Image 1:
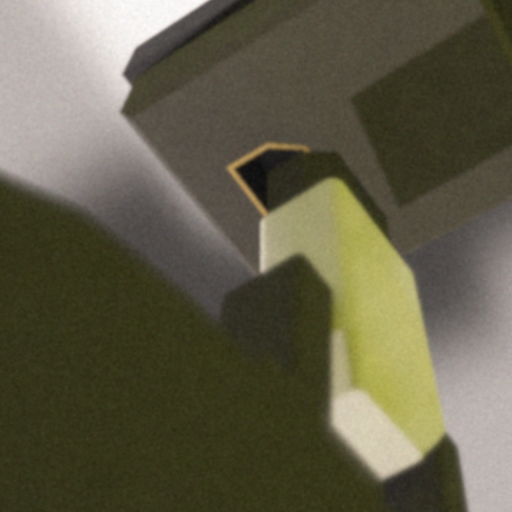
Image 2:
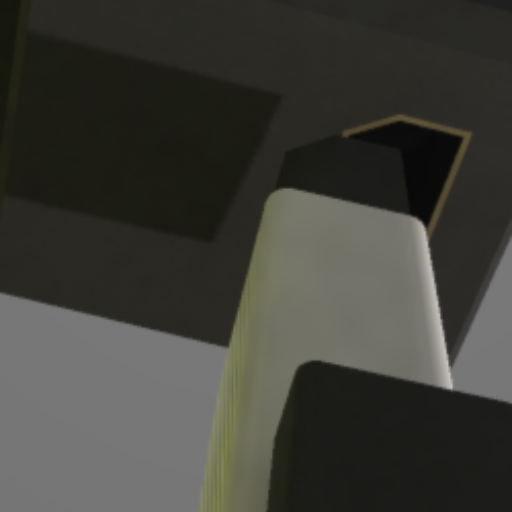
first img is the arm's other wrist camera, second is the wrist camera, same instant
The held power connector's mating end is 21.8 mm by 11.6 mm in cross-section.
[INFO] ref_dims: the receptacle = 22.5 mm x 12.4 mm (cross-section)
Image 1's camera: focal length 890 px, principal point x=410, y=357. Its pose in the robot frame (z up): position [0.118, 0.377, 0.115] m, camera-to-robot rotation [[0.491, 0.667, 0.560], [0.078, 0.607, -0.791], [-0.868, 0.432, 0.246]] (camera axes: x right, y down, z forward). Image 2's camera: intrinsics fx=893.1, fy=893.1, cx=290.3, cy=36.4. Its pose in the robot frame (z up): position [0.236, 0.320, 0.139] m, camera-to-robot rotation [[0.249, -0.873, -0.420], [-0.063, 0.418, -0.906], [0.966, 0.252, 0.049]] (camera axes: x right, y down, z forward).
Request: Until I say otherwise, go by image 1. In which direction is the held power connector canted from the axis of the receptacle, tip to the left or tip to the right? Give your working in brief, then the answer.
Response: Tip at x=333, y=201
50 mm back along its center line: x=357, y=407
If it were straight, that would be at x=337, y=387
The difference has a component of 20.1 px to the right
At about 7.9 px/mm, that's 20.1 / 7.9 = 2.5 mm
Its back end leans asin(2.5 / 50) = 3° that way, so its tip points to the left
So: Left
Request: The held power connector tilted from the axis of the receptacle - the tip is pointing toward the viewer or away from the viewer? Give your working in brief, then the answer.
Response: If it were straight, the held power connector would be seen about 27° from end-on
It's seen about 32° from end-on
Its back end leans 32 - 27 = 5° away from the viewer, so its tip points toward the viewer
So: Toward
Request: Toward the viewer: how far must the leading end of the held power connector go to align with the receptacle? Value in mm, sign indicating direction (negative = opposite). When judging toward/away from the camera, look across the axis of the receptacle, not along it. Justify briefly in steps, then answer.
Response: Image 1: tip at x=333, y=201, receptacle at x=299, y=201
Image 2: tip at x=321, y=223, receptacle at x=381, y=203
Let g be the gap along the axis, d the offset away from image 1's camera, and s the offset to the right in image 1
s ≈ 6.0 mm
In image 1 it looks -0.3 mm out along the axis: 0.46 g + 0.89 d - 0.04 s = -0.3
In image 2 it looks 1.9 mm out along the axis: 0.58 g - 0.49 d - 0.65 s = 1.9
Solving: g = 6.9 mm, d = -3.6 mm
So: -3.6
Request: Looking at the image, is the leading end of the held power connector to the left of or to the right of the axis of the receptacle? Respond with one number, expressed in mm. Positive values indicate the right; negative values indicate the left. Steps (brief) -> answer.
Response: Tip at x=333, y=201, receptacle at x=299, y=201
Gap along the axis ≈ 6.9 mm
Pushed straight in, it lands at x=333, y=183
Its miss has a component of 33.9 px to the right
Scale that way ≈ 5.69 px/mm
Offset = 33.9 / 5.69 = 6.0 mm
So: 6.0
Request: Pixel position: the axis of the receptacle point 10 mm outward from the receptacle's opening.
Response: x=298, y=229
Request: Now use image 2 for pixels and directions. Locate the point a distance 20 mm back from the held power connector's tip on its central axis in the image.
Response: x=318, y=346
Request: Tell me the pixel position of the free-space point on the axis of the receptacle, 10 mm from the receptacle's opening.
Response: x=384, y=258
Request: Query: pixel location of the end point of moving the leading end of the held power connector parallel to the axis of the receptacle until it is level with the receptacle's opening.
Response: x=323, y=187
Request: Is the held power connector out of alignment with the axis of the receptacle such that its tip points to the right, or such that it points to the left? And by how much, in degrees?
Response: Left, 1 deg
